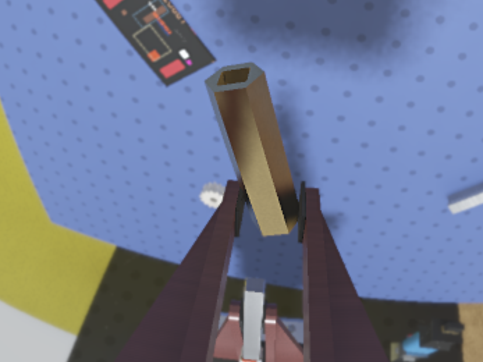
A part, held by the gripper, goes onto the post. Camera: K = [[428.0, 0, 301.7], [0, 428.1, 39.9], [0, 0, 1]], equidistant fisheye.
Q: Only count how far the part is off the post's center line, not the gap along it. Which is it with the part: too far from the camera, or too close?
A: Too far from the camera, 2 mm.
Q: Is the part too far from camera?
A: Yes
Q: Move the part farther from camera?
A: No
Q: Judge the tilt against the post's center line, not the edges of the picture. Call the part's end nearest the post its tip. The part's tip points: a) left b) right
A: b
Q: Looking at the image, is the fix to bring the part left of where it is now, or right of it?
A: The fix is to bring it left.
